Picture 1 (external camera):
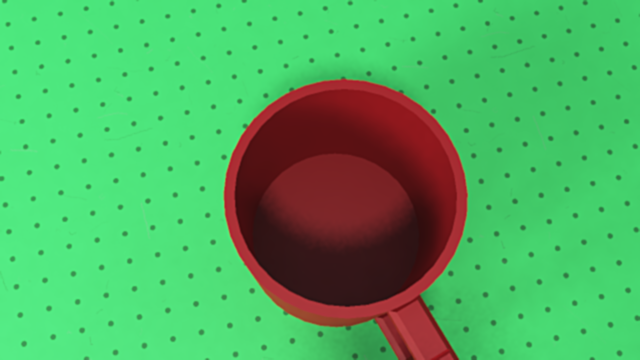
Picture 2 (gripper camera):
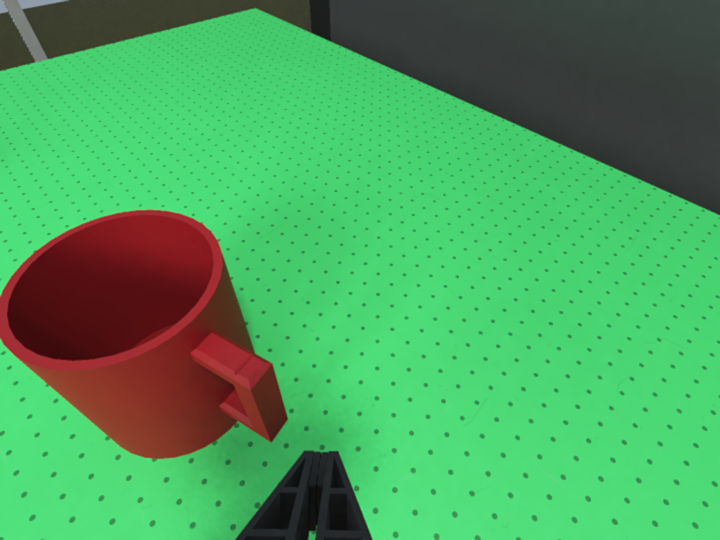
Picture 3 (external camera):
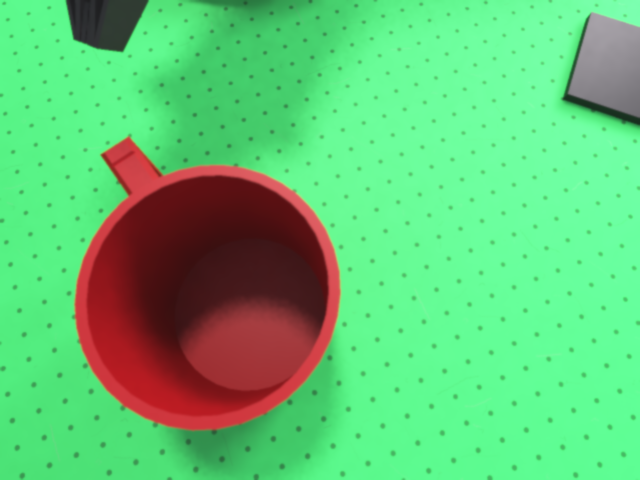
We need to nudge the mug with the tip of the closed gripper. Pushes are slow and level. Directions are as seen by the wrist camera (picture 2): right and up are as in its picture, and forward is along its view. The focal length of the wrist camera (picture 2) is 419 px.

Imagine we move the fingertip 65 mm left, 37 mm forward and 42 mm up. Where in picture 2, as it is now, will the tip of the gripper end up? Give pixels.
(158, 315)

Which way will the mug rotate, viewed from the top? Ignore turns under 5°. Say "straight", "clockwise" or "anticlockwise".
straight
